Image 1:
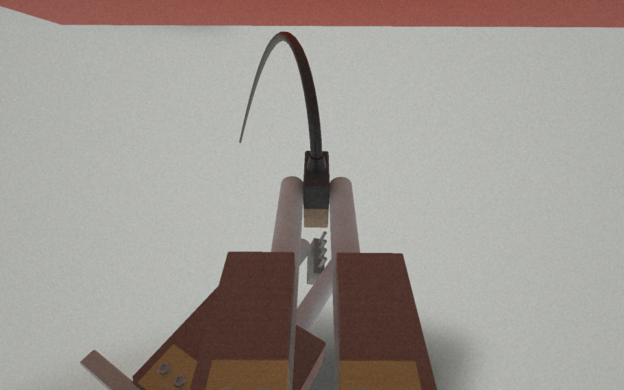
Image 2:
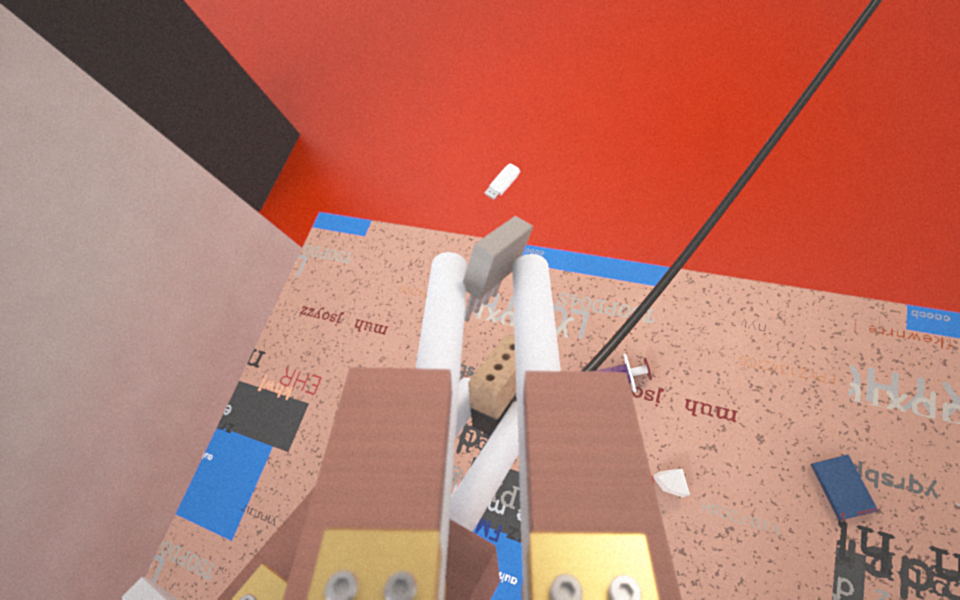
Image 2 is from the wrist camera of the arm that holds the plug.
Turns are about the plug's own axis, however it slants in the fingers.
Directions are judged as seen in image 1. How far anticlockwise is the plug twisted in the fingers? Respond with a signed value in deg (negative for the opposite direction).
31.2
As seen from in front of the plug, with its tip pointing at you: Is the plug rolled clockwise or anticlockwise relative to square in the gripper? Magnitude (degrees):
31.2 degrees anticlockwise
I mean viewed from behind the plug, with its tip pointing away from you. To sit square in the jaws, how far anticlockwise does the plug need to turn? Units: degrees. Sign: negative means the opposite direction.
31.2
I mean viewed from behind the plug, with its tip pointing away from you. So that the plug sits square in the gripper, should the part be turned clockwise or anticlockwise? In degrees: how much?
31.2 degrees anticlockwise
